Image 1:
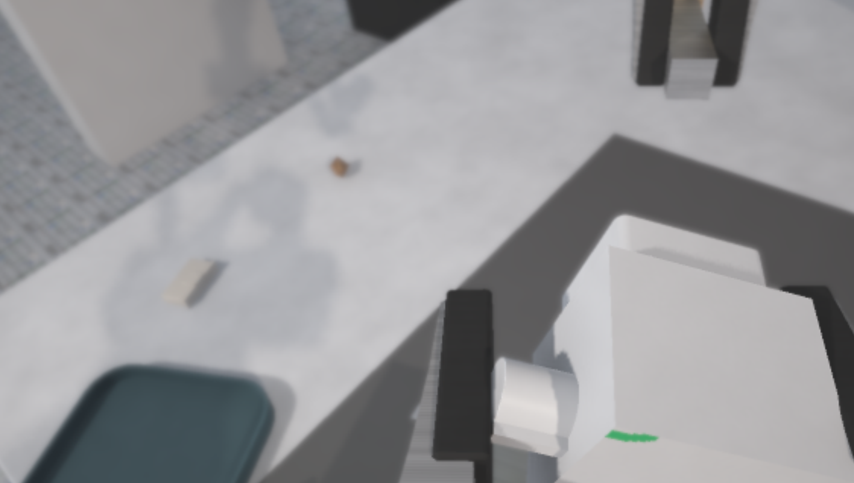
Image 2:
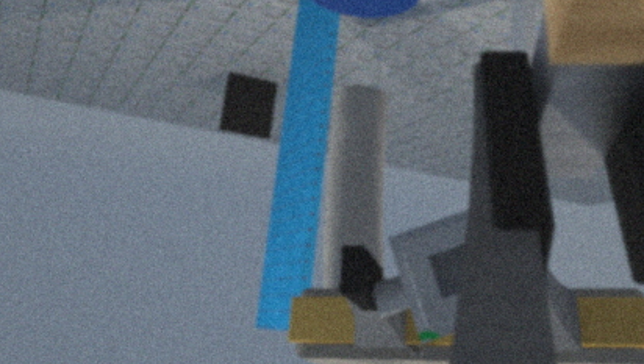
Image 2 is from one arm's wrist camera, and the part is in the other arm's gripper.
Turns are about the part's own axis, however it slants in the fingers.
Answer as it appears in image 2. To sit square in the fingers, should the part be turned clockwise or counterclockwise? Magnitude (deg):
clockwise, 18°
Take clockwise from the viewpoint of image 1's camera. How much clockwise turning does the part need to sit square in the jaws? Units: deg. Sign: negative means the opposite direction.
-18
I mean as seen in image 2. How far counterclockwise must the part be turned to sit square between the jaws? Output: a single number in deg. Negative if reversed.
-18
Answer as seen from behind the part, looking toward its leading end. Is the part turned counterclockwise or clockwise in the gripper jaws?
clockwise
